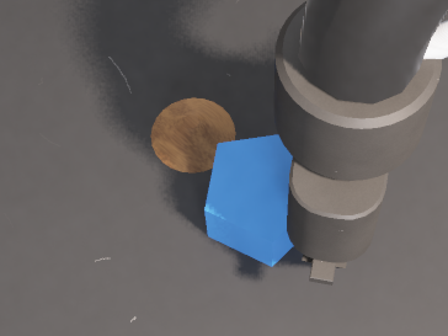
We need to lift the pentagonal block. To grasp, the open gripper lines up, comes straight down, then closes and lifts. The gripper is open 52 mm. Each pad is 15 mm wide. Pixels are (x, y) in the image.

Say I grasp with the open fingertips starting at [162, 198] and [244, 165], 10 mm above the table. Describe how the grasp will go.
A finger hits the pentagonal block on the way in.
